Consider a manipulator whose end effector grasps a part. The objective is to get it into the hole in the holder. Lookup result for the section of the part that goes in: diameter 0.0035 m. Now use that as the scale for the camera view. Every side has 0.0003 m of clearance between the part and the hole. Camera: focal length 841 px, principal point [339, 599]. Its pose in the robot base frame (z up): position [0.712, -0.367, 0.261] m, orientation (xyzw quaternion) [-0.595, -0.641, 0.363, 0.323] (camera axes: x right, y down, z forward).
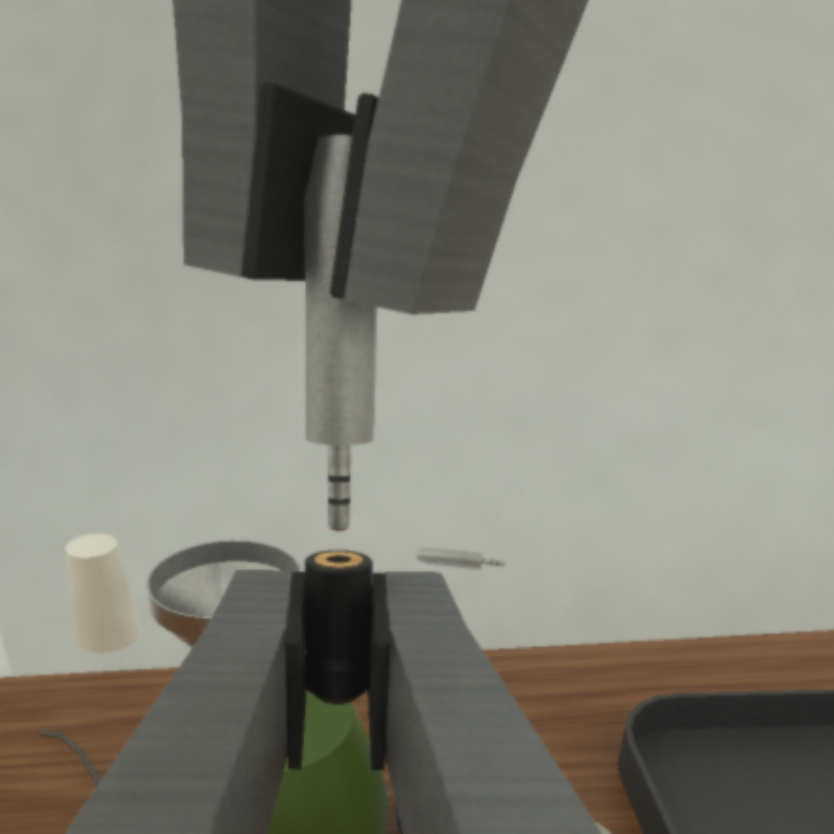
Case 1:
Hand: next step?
It's lined up and straight, so slide it straight in.

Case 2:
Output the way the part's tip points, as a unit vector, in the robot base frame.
[0.20, -0.01, -0.98]

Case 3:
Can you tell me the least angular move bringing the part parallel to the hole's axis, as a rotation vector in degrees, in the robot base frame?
[0, 0, 0]

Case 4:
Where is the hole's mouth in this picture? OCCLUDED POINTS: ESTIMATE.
[338, 559]

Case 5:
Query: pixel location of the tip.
[338, 528]

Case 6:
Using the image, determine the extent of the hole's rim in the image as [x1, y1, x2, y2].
[325, 555, 351, 563]

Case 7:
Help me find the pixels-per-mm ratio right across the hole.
6.3

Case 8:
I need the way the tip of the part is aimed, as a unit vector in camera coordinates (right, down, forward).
[-0.01, 0.94, 0.35]

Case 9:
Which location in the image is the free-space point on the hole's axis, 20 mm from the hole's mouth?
[340, 432]

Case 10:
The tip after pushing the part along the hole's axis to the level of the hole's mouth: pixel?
[338, 559]

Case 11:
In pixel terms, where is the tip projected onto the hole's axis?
[339, 528]

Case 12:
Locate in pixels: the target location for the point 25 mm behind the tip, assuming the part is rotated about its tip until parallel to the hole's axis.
[340, 363]
